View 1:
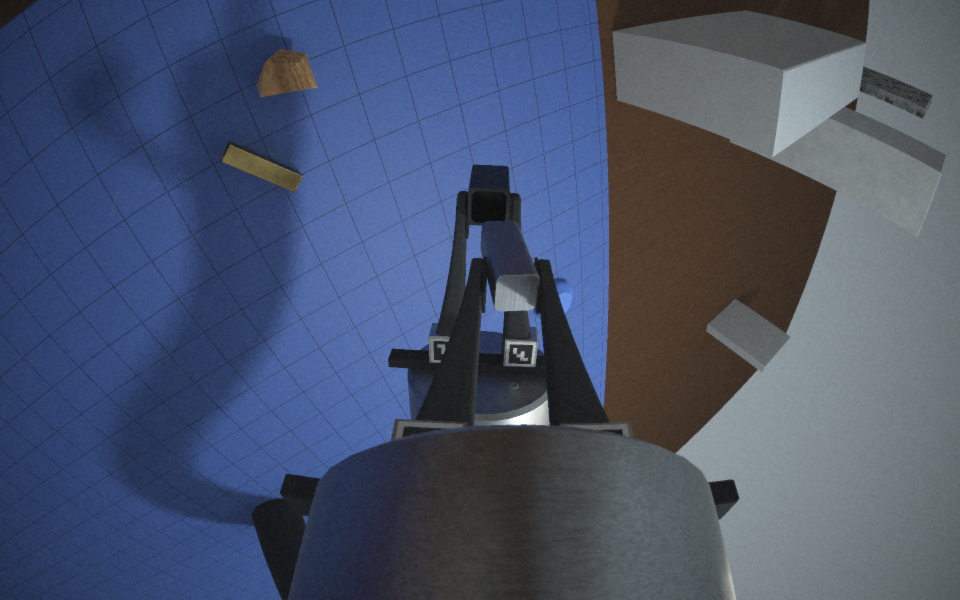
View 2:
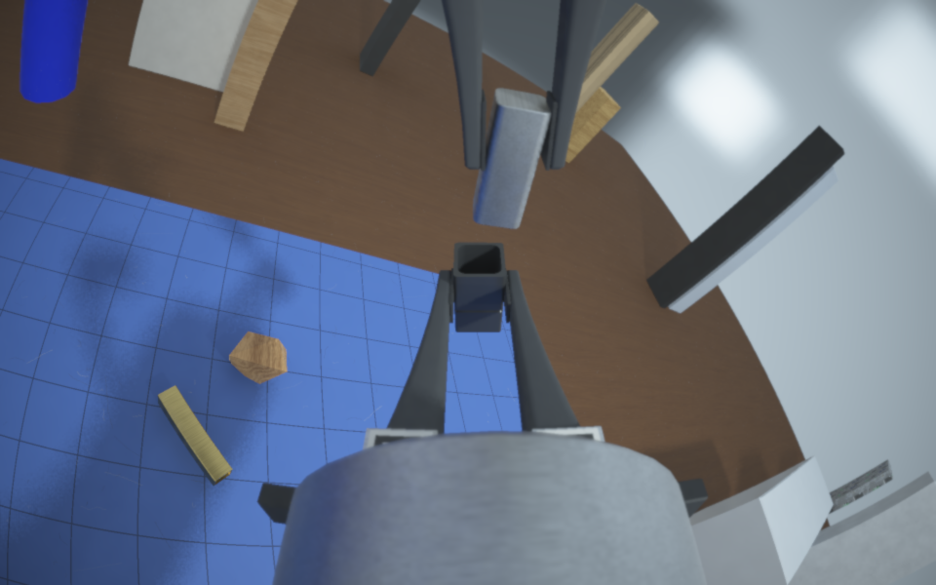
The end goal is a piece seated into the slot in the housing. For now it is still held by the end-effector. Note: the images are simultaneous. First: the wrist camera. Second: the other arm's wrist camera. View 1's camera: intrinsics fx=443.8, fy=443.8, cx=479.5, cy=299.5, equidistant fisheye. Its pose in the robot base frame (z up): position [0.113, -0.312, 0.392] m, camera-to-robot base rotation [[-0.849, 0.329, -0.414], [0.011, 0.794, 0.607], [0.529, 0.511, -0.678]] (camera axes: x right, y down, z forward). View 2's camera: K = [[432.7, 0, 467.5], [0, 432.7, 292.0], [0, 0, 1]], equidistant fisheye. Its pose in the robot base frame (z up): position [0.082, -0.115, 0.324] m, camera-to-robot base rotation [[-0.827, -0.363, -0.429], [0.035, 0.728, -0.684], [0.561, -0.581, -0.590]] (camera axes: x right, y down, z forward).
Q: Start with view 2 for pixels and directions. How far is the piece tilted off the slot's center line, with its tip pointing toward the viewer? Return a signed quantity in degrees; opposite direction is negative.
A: 1
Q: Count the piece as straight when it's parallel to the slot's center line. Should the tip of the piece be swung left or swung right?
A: It should be swung right.
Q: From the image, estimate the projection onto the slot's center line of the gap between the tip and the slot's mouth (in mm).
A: 21.8 mm
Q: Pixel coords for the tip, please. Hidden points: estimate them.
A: [495, 213]
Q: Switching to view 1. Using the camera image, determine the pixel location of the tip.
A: [499, 237]
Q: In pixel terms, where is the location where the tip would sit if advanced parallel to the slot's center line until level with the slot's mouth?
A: [499, 213]
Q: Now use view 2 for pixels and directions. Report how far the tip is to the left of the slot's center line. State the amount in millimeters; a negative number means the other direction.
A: -4.9
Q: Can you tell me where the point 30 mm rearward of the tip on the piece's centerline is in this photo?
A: [516, 127]
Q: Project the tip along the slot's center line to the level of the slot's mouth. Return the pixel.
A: [493, 263]
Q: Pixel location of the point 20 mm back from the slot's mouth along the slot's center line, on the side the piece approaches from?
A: [480, 212]
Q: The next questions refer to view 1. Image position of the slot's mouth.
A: [488, 207]
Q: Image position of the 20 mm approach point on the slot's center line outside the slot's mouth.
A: [487, 228]
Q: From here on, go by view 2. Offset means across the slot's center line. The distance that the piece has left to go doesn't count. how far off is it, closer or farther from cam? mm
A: closer, 2.3 mm
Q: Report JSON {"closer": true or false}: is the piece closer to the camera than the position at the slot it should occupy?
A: {"closer": true}
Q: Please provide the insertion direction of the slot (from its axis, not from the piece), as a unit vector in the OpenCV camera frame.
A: [0.00, 0.69, 0.72]
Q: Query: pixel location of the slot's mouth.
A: [479, 258]
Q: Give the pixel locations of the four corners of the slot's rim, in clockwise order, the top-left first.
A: [457, 244], [499, 244], [502, 273], [457, 273]
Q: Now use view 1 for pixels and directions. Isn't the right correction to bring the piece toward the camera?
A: Yes
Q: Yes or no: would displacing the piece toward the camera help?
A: Yes
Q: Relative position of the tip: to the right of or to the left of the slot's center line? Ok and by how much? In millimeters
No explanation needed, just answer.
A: Right, 4.7 mm
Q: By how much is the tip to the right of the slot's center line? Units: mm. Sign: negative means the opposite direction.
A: 4.7
